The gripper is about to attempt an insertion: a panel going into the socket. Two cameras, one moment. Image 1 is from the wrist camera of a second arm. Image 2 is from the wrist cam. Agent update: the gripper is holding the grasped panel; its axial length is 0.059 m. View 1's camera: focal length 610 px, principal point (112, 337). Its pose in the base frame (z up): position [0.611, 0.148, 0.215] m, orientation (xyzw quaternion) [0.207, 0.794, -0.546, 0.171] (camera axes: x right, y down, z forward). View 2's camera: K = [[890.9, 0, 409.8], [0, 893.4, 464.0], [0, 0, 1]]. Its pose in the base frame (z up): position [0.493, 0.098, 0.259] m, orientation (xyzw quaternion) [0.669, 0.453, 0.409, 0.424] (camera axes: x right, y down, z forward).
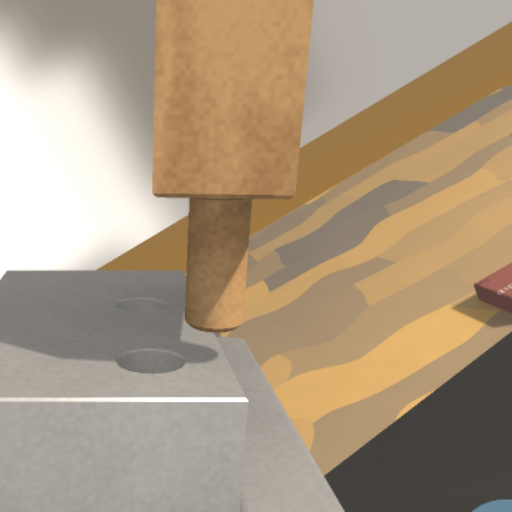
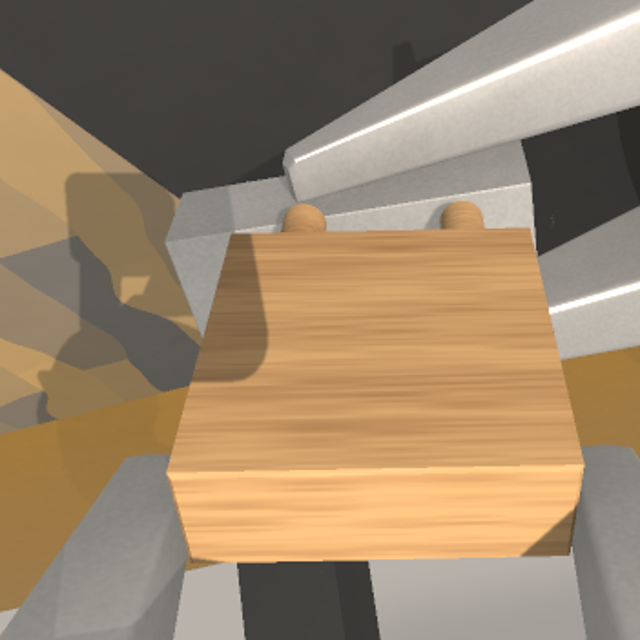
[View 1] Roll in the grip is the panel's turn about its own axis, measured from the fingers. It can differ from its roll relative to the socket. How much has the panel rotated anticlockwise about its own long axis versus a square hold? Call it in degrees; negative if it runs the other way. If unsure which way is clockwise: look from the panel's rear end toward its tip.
0

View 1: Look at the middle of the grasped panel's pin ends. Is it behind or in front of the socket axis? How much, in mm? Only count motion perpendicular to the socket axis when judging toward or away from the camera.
behind, 1.4 mm

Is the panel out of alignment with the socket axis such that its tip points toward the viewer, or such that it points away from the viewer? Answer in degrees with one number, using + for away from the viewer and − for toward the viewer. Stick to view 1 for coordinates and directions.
0

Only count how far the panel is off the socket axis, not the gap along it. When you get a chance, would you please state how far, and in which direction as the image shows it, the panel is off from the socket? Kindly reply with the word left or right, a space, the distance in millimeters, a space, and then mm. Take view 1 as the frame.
right 8.3 mm

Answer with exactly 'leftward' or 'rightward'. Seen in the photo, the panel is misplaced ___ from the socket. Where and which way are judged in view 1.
rightward

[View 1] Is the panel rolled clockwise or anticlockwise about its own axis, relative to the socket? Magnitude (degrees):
clockwise, 9°

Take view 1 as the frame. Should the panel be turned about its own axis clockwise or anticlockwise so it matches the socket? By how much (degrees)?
anticlockwise, 9°
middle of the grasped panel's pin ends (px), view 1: (213, 298)
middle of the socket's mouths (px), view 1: (145, 328)
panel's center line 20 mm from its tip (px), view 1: (222, 128)
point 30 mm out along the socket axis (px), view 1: (149, 68)
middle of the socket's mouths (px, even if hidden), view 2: (396, 258)
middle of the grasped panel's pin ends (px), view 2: (383, 220)
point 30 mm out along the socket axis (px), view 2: (397, 378)
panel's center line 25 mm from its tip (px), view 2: (381, 318)
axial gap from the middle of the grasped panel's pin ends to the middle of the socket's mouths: 3.8 mm
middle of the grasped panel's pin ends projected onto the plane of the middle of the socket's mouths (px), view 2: (383, 208)
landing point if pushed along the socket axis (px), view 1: (211, 327)

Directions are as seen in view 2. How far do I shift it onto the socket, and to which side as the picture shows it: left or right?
2.0 mm to the right

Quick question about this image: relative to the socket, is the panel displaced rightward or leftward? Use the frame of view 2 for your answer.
It's displaced leftward.
